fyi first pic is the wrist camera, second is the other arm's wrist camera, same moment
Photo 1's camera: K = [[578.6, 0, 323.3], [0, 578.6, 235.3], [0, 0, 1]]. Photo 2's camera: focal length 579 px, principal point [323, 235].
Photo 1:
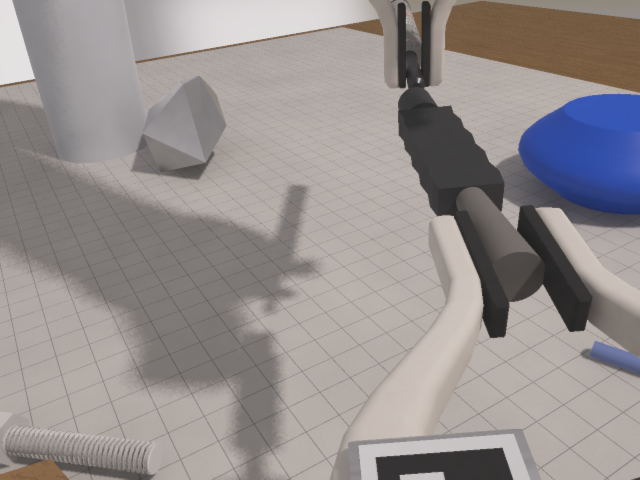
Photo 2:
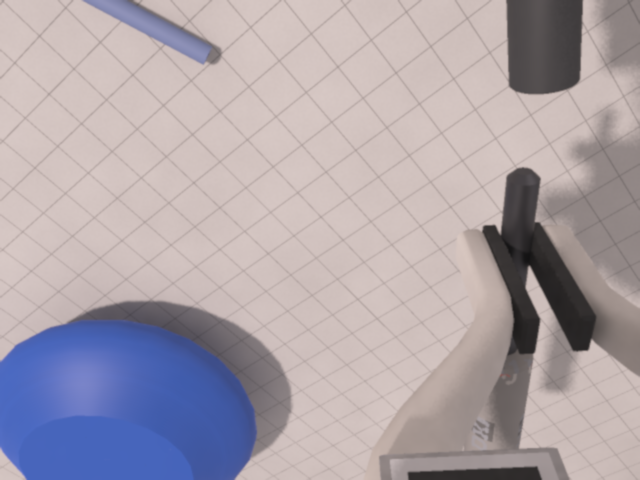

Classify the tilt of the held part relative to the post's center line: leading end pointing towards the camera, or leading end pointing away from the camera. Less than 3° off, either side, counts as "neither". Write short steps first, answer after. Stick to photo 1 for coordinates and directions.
Leading end at [414, 103]
50 mm back along its center line: [459, 181]
If it were straight, that would be at [430, 180]
The difference has a component of 8.3 px away from the camera
At about 4.44 px/mm, that's 8.3 / 4.44 = 1.9 mm
Its tail end leans asin(1.9 / 50) = 2° that way, so its leading end points towards the camera
Answer: neither

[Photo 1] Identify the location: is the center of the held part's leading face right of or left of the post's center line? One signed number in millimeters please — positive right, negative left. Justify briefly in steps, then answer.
Leading end at [414, 103], post at [416, 87]
Gap along the axis ≈ 13.2 mm
Pushed straight on, it lands at [411, 89]
Its miss has a component of 5.4 px left
Scale that way ≈ 3.46 px/mm
Offset = 5.4 / 3.46 = 1.6 mm
Answer: -1.6

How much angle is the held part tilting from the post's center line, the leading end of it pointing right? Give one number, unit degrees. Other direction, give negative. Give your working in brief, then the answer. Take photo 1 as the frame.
Leading end at [414, 103]
50 mm back along its center line: [459, 181]
If it were straight, that would be at [430, 180]
The difference has a component of 28.5 px right
At about 5.06 px/mm, that's 28.5 / 5.06 = 5.6 mm
Its tail end leans asin(5.6 / 50) = 6° that way, so its leading end points left
Answer: -6
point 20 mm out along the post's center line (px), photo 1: [421, 108]
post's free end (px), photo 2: [524, 171]
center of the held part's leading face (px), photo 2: [543, 83]
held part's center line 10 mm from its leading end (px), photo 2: [543, 9]
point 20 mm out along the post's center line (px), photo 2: [540, 34]
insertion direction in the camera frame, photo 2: [0.07, 0.85, 0.53]
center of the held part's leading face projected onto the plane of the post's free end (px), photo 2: [532, 168]

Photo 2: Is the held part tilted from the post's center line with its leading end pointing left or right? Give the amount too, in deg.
7° right

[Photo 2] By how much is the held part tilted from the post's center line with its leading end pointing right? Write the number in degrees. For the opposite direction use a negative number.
7
